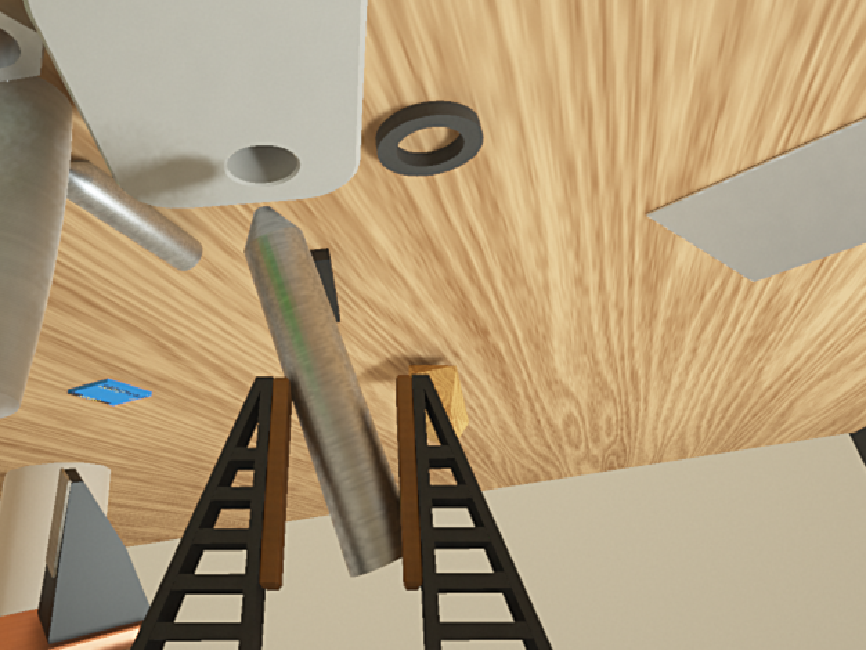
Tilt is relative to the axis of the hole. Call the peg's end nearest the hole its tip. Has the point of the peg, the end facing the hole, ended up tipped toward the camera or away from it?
Toward the camera
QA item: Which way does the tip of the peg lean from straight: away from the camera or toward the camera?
The tip leans 7° toward the camera.
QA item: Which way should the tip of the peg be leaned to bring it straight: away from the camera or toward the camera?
The tip should be leaned 7° away from the camera.
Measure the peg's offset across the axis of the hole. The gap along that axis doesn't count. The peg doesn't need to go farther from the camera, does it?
Yes, it does.
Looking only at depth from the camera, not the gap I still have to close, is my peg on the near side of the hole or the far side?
It's on the near side.
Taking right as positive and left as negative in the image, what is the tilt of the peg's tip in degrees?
-16°
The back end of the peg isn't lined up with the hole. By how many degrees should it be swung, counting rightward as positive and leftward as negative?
-16°
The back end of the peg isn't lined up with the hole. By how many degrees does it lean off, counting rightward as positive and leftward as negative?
+16°
